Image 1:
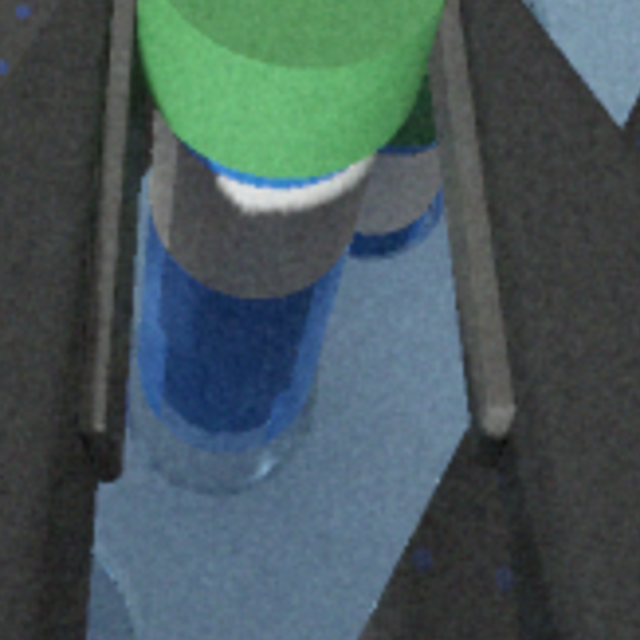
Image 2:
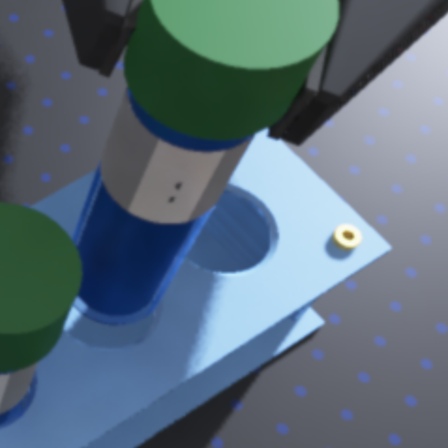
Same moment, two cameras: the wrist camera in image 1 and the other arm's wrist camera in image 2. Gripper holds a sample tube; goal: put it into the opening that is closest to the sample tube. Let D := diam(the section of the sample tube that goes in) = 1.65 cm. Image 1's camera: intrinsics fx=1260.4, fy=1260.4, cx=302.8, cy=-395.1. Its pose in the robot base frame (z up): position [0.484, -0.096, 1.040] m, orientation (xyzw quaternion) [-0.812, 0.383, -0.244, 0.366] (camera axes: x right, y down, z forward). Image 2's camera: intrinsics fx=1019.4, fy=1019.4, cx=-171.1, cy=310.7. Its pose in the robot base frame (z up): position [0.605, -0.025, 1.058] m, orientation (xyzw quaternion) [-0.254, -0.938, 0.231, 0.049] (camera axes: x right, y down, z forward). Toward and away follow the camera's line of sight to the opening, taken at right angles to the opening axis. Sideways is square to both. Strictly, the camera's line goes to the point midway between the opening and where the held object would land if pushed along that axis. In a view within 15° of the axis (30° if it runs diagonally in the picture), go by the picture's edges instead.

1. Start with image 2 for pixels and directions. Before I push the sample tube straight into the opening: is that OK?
Yes. It's lined up and straight, so guide it straight in.

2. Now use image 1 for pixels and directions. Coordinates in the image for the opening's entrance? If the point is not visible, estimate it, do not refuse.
x=219, y=379

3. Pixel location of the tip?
x=226, y=357

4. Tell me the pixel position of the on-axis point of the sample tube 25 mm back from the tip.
x=248, y=229

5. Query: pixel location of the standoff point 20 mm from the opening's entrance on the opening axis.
x=237, y=286

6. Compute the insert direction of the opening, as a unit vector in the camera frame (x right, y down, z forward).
[-0.12, 0.78, 0.61]

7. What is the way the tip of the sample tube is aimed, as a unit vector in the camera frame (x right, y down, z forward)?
[-0.11, 0.78, 0.61]

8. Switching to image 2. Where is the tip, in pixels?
x=110, y=282

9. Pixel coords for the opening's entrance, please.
x=104, y=299

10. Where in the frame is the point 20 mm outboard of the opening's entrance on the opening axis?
x=132, y=237

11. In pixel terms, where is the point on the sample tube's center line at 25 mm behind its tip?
x=149, y=198

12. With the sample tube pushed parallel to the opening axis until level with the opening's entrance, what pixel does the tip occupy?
x=103, y=298

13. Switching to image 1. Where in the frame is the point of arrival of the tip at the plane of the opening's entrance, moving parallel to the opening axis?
x=221, y=381
